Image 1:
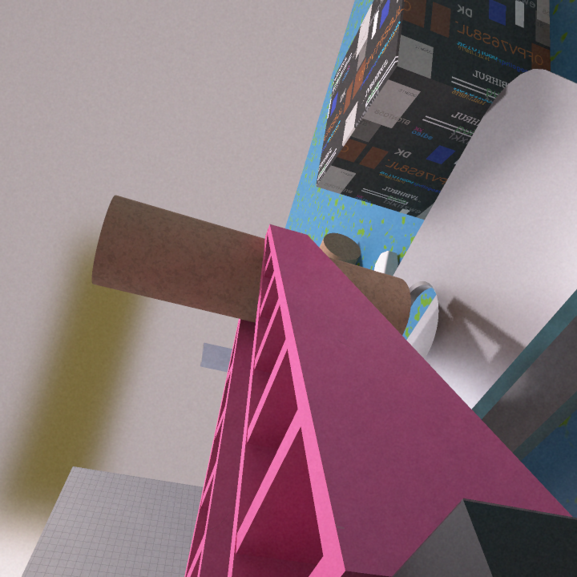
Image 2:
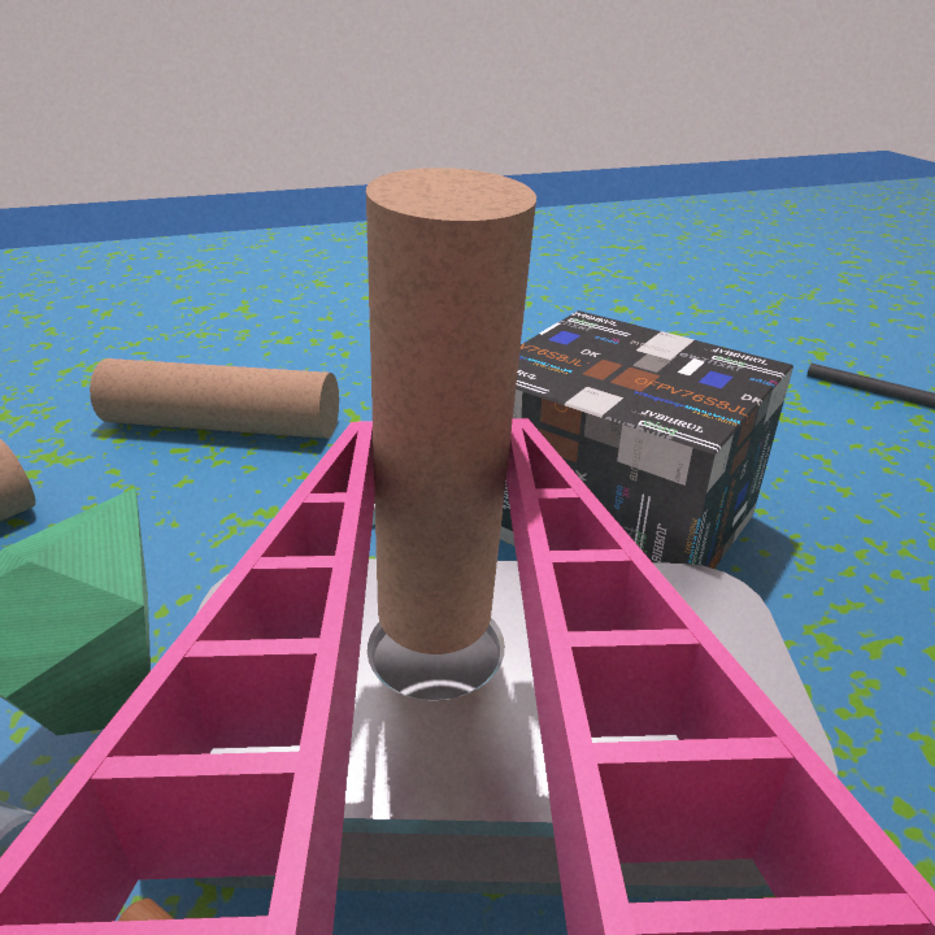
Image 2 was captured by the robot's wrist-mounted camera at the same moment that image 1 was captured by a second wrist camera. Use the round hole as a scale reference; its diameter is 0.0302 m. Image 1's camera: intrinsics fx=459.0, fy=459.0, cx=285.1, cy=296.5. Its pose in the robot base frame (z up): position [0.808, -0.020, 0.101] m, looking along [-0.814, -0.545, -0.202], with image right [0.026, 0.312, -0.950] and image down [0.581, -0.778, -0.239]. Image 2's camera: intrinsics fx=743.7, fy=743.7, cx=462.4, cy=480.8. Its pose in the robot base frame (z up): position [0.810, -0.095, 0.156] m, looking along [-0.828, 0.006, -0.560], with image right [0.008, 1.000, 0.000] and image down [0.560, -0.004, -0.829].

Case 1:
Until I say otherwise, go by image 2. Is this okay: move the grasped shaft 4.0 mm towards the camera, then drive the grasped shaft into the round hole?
No. Tilt the grasped shaft's back end 3° left and 4° away from the camera, pivoting on its tip. Then make that move, and push it straight in.
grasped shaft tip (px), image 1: (388, 314)
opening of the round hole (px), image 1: (411, 326)
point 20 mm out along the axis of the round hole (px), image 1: (357, 313)
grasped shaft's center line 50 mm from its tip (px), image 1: (251, 278)
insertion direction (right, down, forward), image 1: [0.95, 0.24, 0.20]
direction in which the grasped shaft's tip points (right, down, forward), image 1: [0.93, 0.24, 0.28]
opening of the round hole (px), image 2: (436, 645)
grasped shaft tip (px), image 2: (434, 609)
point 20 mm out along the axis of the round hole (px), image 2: (434, 581)
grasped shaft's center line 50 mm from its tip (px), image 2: (442, 430)
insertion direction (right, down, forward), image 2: [0.00, 0.83, 0.56]
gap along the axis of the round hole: 7.7 mm
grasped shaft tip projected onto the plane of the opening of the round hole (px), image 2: (435, 632)
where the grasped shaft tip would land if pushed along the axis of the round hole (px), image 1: (408, 319)
